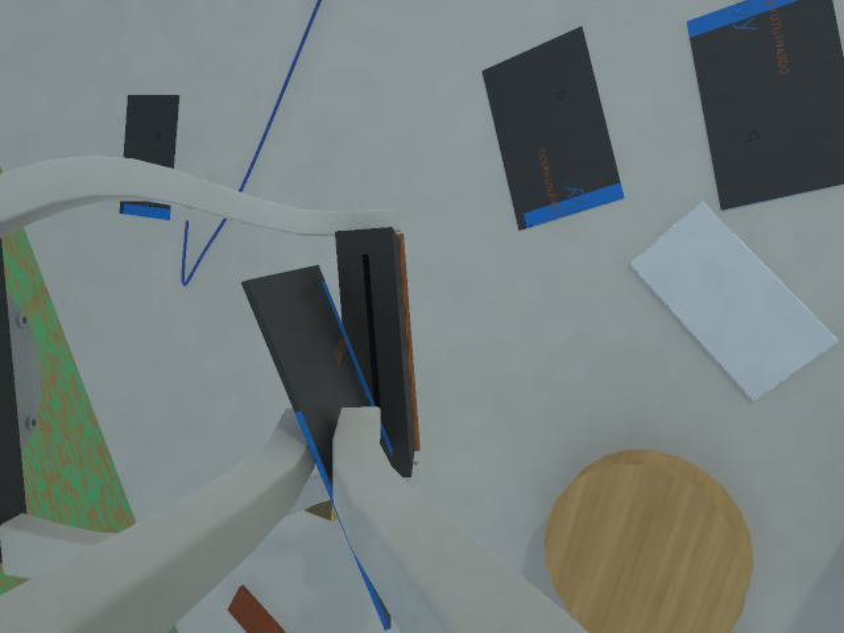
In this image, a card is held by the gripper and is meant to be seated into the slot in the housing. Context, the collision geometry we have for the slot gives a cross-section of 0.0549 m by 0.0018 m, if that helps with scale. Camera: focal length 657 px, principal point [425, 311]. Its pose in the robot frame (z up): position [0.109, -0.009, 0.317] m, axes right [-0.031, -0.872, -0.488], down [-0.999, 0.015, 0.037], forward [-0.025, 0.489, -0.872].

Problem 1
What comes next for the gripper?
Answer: Tilt the card's tail end 3 degrees to the left and 4 degrees toward the top of the picture, pivoting on its leading end. Twist it 17 degrees clockwise, as seen from its tail end. Move the card 0.005 m to the right and 0.001 m toward the top of the picture. Then push it straight in.
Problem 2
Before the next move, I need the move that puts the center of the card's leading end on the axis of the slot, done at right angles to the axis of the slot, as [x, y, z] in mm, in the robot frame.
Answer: [0.7, -4.3, -2.3]
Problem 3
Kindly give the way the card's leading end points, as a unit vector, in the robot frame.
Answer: [0.07, 0.53, -0.85]
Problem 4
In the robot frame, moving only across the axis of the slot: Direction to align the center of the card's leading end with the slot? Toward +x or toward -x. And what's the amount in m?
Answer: +x, 0.001 m
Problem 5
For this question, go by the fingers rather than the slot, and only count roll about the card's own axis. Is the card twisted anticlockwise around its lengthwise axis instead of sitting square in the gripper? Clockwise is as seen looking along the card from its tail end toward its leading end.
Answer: Yes
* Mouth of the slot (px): [373, 354]
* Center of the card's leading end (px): [354, 358]
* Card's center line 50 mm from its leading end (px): [339, 401]
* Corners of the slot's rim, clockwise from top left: [362, 256], [368, 256], [384, 451], [377, 452]
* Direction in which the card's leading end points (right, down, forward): [-0.05, -0.10, 0.99]
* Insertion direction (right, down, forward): [0.01, -0.03, 1.00]
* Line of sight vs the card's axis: 10 degrees
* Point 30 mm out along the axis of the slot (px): [361, 366]
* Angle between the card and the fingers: 2 degrees
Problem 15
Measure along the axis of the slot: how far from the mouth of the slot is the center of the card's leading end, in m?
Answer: Hard to tell from nearly end-on: roughly 0.000 to 0.008 m. A look from the side would help.
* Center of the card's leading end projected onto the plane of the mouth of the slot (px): [355, 357]
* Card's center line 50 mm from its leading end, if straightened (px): [323, 383]
